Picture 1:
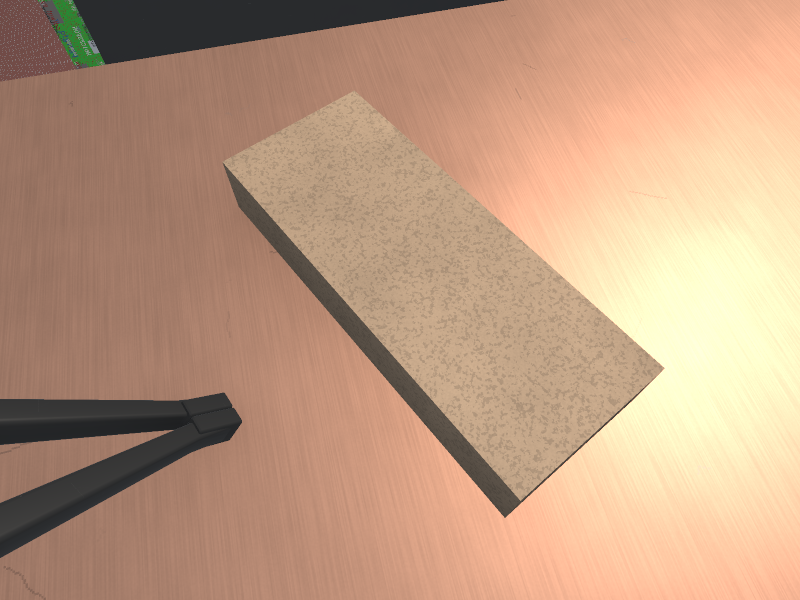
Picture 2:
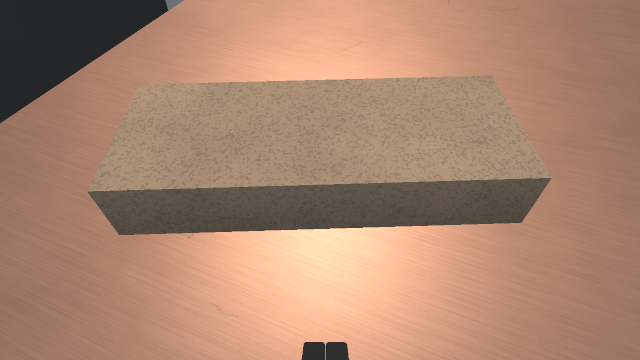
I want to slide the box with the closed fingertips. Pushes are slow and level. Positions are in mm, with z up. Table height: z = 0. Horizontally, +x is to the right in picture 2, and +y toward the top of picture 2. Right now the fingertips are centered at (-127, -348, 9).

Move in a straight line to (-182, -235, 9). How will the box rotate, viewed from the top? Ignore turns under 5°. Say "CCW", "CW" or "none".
CW
